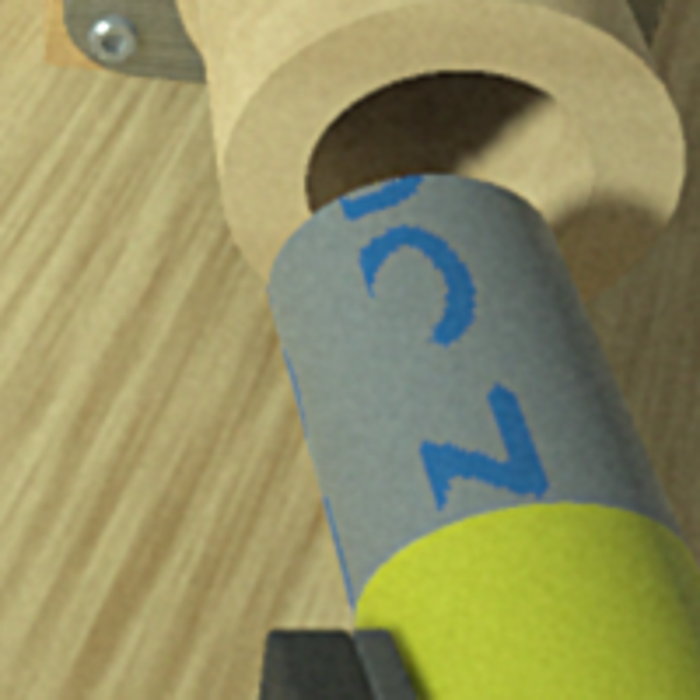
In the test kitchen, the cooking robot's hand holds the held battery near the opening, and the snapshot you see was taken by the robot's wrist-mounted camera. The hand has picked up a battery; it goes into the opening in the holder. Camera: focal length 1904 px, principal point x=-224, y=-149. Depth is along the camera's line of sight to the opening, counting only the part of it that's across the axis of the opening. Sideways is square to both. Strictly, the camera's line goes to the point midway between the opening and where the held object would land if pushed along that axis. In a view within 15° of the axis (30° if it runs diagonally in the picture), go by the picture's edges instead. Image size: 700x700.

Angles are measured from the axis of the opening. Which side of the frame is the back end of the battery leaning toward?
Right
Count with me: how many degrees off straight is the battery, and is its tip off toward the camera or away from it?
7 degrees, toward the camera.
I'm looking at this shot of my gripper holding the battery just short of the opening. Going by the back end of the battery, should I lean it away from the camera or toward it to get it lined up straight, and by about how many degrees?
Toward the camera, 7°
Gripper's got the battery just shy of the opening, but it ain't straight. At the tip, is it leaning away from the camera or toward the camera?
Toward
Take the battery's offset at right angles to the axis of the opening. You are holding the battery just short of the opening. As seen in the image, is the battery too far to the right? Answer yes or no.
No
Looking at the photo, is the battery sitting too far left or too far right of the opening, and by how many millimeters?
Too far left, 4.4 mm
